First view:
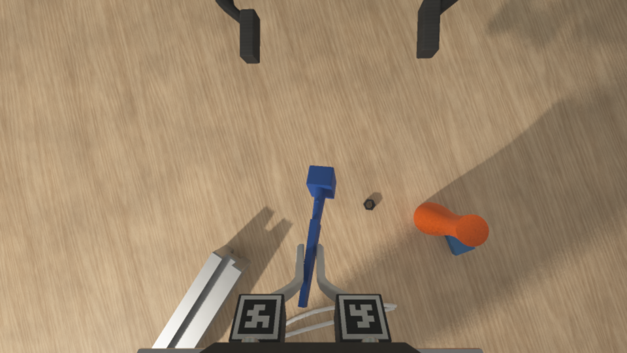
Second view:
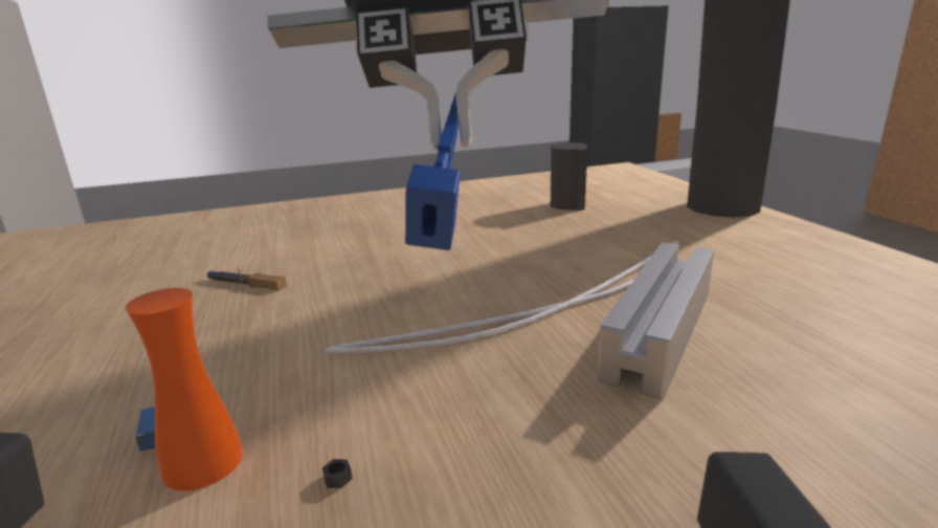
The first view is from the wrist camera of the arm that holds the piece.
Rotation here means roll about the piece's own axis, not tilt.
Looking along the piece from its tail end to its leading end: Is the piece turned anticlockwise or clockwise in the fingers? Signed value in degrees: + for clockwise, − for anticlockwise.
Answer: -9
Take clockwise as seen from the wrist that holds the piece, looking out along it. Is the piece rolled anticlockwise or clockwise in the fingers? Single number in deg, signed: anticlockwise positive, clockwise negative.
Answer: 9
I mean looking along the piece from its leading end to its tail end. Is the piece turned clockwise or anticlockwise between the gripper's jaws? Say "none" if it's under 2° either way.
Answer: clockwise
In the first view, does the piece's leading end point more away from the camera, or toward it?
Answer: away
